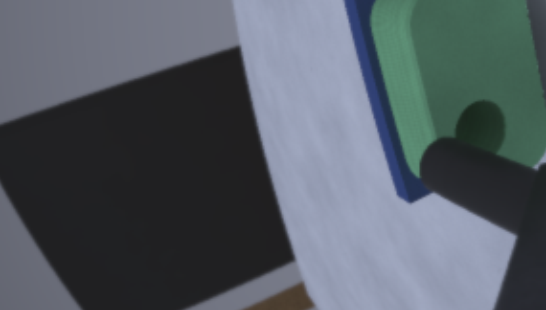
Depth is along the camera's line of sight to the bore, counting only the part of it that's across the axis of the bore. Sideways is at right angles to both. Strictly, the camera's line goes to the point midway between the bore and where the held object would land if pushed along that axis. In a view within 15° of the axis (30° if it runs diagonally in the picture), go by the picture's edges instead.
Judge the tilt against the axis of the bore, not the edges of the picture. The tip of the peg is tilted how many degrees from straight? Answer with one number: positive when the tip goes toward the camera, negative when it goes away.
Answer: +2°
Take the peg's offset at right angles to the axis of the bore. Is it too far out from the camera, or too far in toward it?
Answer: Too far in toward the camera, 11.7 mm.
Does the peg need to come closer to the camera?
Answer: No.
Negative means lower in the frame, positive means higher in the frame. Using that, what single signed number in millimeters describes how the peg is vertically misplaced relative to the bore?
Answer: -10.9 mm
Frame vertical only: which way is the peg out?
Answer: Toward the bottom
